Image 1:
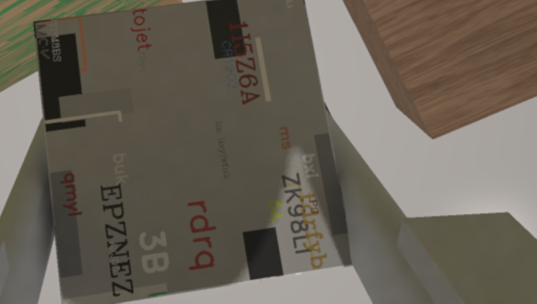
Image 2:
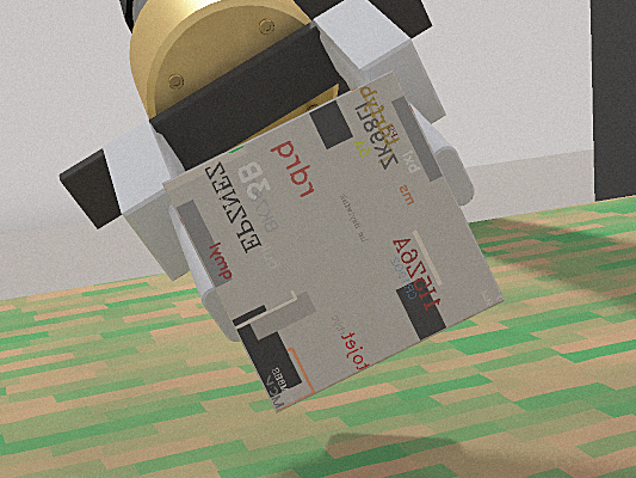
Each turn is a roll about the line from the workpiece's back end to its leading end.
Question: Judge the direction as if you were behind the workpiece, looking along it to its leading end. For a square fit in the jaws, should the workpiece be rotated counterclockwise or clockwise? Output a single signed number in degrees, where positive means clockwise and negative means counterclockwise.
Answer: 5
